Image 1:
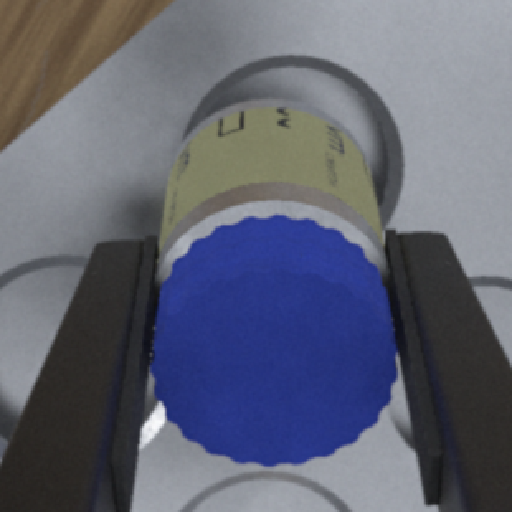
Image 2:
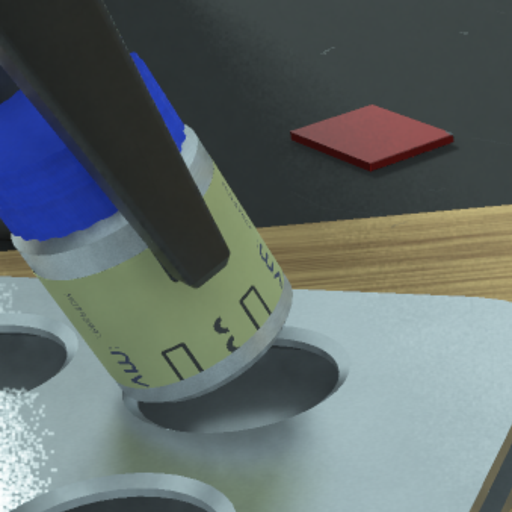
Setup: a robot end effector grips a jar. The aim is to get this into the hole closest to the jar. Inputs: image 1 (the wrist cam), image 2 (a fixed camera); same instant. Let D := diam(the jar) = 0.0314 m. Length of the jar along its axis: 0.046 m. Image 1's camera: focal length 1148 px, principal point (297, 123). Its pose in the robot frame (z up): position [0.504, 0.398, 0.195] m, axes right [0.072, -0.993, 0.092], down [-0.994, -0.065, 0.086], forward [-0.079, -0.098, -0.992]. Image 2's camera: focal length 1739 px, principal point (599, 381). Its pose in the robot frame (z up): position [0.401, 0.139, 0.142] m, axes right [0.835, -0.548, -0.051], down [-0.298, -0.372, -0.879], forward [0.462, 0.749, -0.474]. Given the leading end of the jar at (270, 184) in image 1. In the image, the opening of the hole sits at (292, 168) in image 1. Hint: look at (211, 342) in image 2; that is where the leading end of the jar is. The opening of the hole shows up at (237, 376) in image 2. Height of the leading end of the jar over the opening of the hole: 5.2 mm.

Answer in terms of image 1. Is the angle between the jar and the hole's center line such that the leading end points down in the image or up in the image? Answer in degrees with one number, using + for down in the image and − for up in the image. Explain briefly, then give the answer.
Leading end at (270, 184)
30 mm back along its center line: (272, 296)
If it were straight, that would be at (285, 216)
The difference has a component of 82.9 px down in the image
At about 7.53 px/mm, that's 82.9 / 7.53 = 11.0 mm
Its tail end leans asin(11.0 / 30) = 22° that way, so its leading end points up in the image
=> -22
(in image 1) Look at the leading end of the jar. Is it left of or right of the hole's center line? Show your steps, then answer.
Leading end at (270, 184), hole at (292, 168)
Gap along the axis ≈ 5.2 mm
Pushed straight in, it lands at (267, 179)
Its miss has a component of 24.5 px left
Scale that way ≈ 6.22 px/mm
Offset = 24.5 / 6.22 = 3.9 mm
=> left
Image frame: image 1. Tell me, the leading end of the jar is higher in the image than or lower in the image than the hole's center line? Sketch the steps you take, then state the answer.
Leading end at (270, 184), hole at (292, 168)
Gap along the axis ≈ 5.2 mm
Pushed straight in, it lands at (267, 179)
Its miss has a component of 11.1 px down in the image
Scale that way ≈ 6.19 px/mm
Offset = 11.1 / 6.19 = 1.8 mm
=> lower
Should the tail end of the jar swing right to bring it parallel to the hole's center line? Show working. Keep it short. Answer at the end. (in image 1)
Leading end at (270, 184)
30 mm back along its center line: (272, 296)
If it were straight, that would be at (285, 216)
The difference has a component of 11.8 px left
At about 7.61 px/mm, that's 11.8 / 7.61 = 1.6 mm
Its tail end leans asin(1.6 / 30) = 3° that way, so its leading end points right
=> yes
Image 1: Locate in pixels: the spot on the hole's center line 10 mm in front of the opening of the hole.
(298, 176)
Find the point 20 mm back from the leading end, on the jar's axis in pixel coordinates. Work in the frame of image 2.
(145, 247)
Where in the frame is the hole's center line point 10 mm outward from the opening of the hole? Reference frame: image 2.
(227, 320)
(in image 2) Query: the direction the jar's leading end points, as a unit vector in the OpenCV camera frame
[0.37, 0.72, 0.59]
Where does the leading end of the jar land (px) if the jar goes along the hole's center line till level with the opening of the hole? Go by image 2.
(216, 371)
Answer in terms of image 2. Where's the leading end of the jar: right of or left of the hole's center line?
left
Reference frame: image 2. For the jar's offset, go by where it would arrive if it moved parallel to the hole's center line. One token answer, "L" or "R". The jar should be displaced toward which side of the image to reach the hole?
R
